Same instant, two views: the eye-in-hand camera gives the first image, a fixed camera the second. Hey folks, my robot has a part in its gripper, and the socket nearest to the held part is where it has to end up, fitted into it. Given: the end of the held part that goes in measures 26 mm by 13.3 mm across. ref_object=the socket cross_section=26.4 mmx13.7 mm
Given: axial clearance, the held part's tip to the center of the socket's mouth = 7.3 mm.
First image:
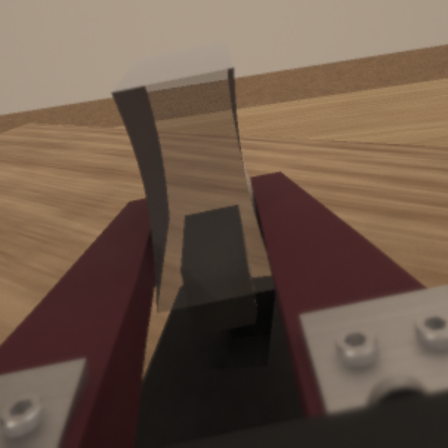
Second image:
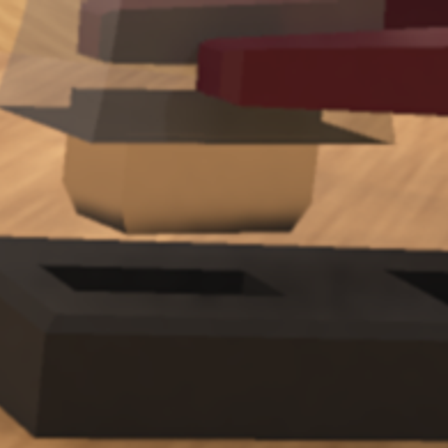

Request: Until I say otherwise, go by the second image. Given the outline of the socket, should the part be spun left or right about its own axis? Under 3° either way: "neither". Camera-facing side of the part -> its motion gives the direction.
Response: left

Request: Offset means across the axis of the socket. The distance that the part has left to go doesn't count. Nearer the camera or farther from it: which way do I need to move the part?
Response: Farther from it.

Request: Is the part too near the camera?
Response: Yes

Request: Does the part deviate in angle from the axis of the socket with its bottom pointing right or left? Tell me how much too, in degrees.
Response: 0°

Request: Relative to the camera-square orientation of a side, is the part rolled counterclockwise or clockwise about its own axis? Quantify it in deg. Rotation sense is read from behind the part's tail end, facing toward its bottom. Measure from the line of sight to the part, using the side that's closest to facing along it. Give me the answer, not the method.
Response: 33° counterclockwise

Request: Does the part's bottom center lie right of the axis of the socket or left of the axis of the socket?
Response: right

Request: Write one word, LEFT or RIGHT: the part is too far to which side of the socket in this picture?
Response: RIGHT
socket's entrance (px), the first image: [241, 325]
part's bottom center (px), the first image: [225, 297]
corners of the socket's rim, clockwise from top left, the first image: [221, 293], [276, 288], [267, 366], [200, 370]
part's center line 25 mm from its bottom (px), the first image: [202, 187]
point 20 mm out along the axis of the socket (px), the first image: [224, 238]
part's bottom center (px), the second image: [184, 223]
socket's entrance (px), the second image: [162, 280]
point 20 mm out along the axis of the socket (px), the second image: [180, 111]
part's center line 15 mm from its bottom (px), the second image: [198, 94]
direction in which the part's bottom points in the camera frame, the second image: [-0.10, 0.95, 0.29]
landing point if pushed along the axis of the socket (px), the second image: [177, 285]
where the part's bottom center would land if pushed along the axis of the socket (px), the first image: [231, 329]
